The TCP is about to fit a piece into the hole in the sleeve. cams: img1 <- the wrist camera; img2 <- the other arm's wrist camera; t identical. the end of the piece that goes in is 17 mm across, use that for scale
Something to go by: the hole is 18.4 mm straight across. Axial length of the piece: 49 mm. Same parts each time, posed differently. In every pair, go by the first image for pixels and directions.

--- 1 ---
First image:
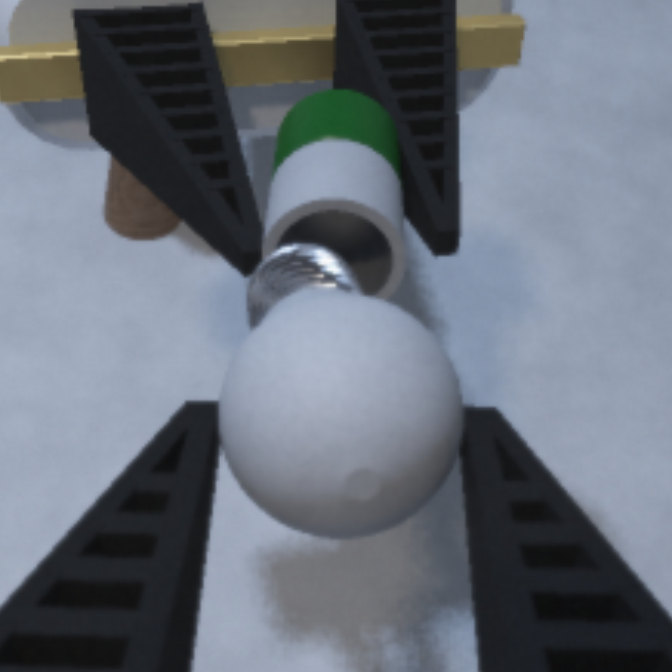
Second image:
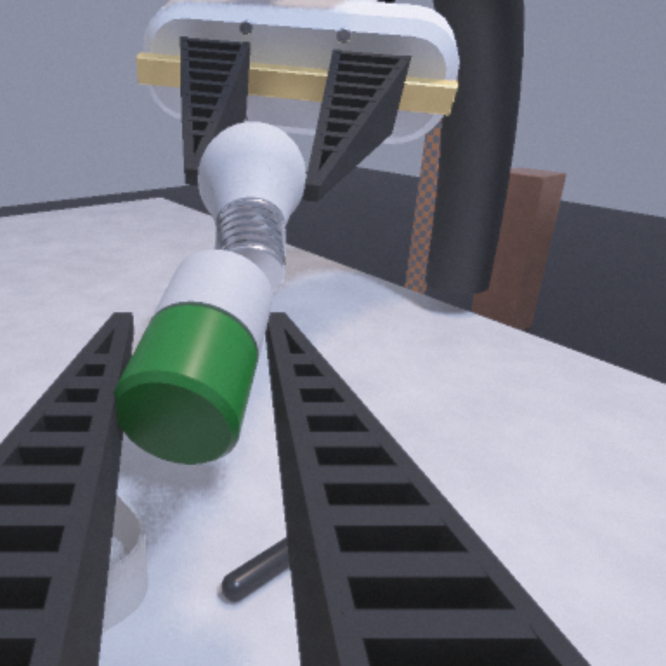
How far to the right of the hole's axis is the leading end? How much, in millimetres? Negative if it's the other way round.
-4.5
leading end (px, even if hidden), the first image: (301, 294)
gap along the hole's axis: 8.8 mm

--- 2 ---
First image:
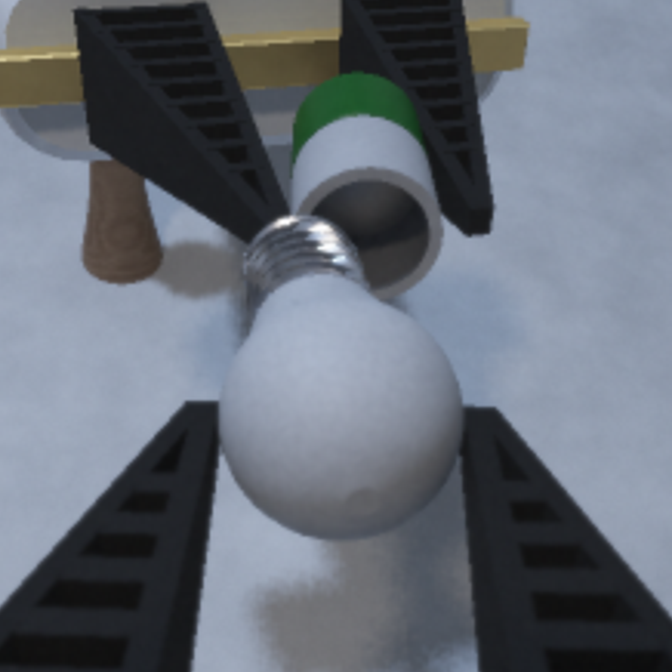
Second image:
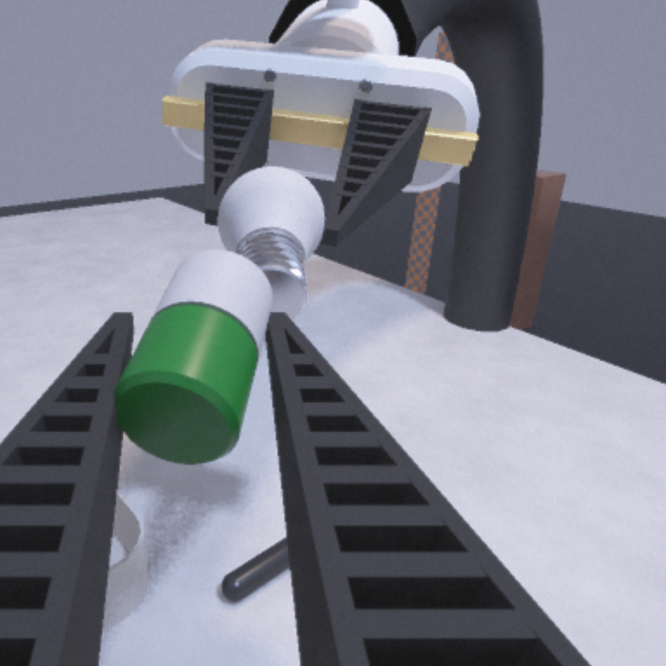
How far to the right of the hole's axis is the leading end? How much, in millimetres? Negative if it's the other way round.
-10.1
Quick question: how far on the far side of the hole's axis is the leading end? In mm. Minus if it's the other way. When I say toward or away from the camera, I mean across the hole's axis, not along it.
1.4
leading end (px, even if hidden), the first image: (299, 264)
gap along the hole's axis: 3.9 mm

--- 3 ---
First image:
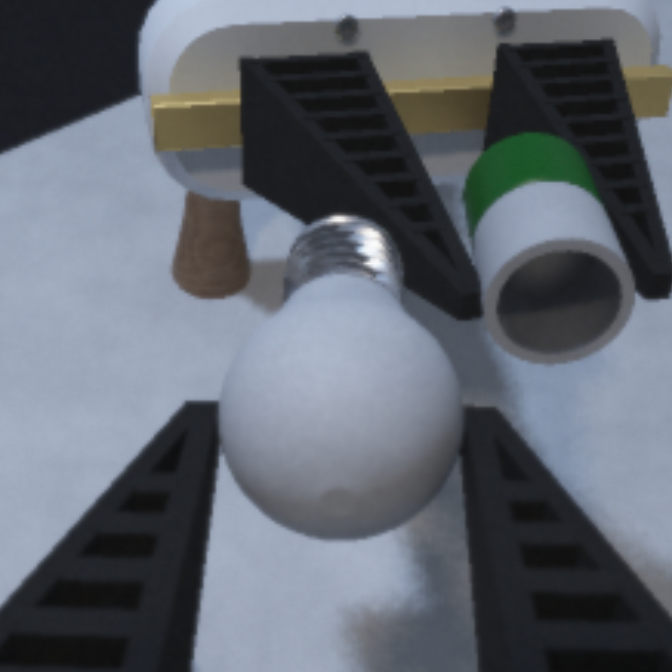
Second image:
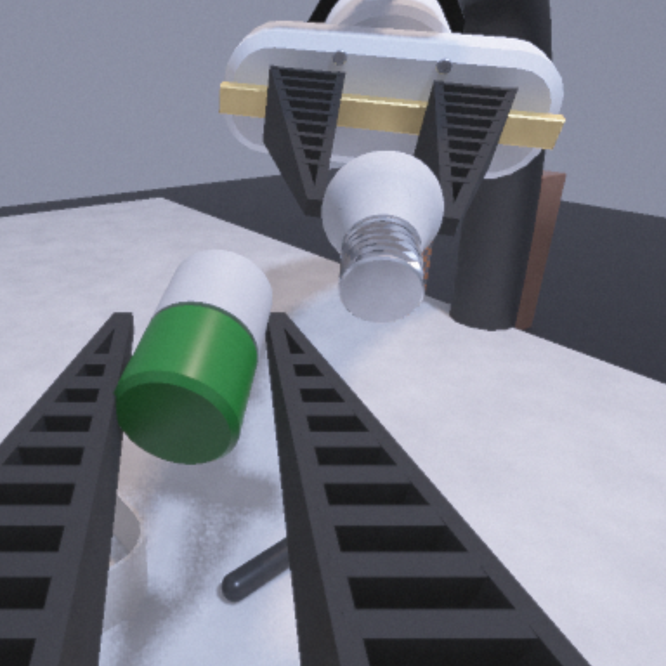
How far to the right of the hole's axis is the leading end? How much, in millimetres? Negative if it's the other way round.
-30.0
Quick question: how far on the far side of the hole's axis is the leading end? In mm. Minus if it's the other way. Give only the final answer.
-13.1
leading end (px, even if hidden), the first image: (343, 264)
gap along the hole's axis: 0.6 mm

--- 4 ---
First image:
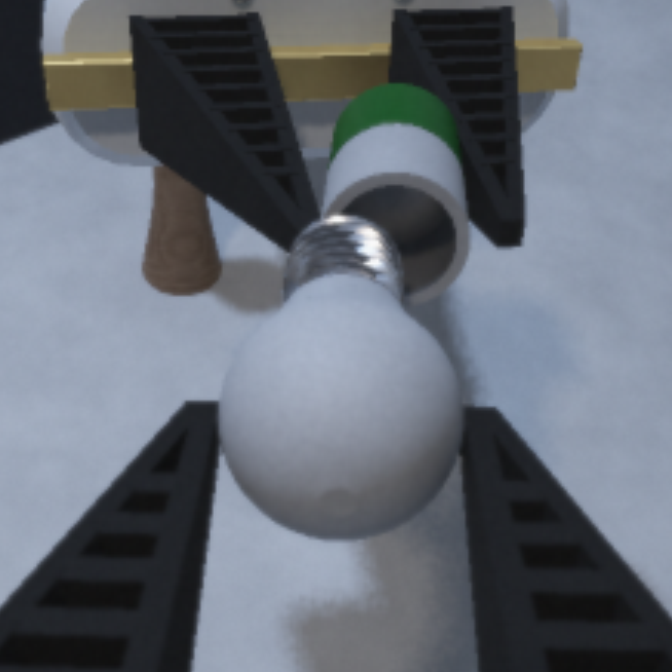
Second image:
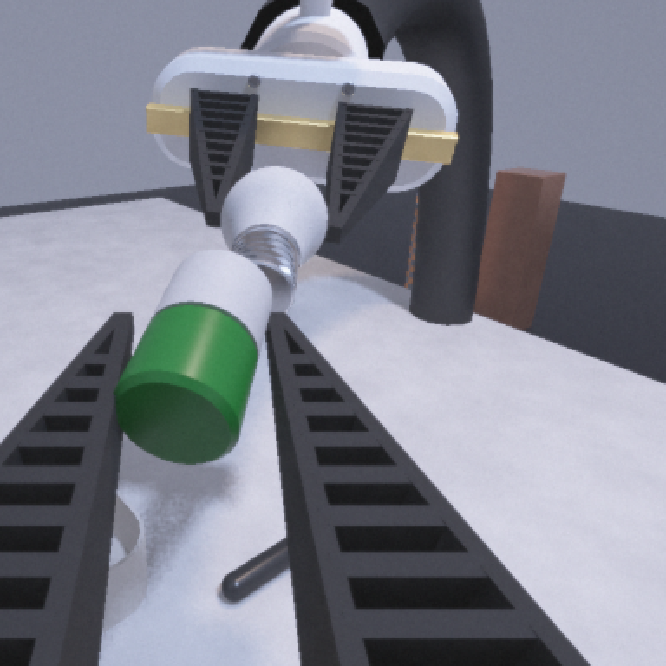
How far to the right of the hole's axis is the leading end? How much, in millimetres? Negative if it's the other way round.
-7.1
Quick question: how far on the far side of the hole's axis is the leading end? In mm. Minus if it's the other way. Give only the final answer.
1.6
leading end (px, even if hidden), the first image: (343, 264)
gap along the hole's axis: 4.2 mm

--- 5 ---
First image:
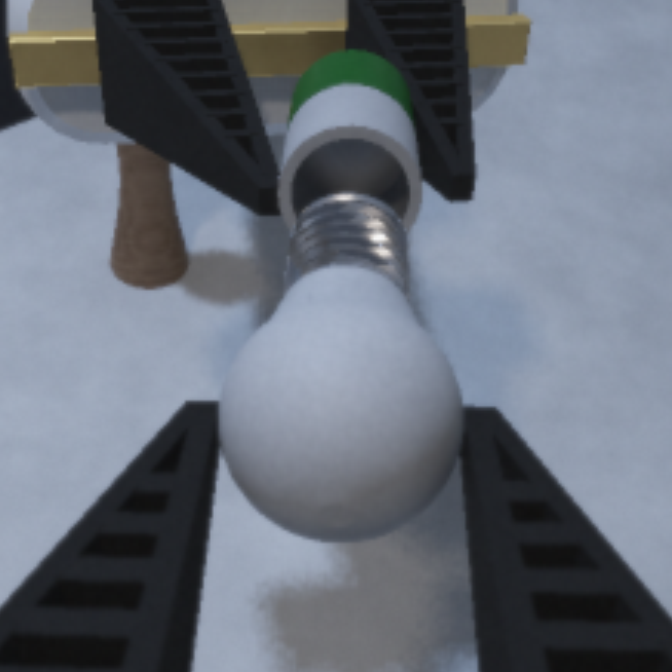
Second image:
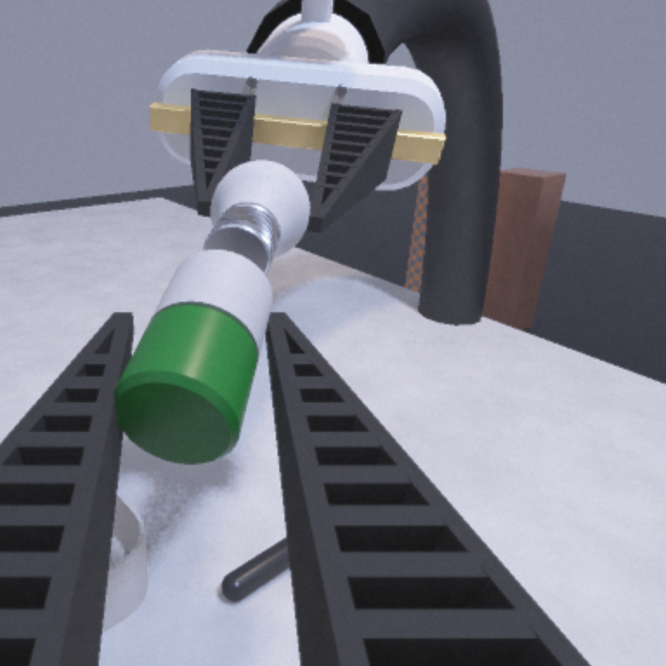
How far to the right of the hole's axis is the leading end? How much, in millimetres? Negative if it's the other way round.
-0.1
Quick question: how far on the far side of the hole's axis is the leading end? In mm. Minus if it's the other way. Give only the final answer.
0.0
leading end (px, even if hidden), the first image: (349, 240)
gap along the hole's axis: 14.9 mm
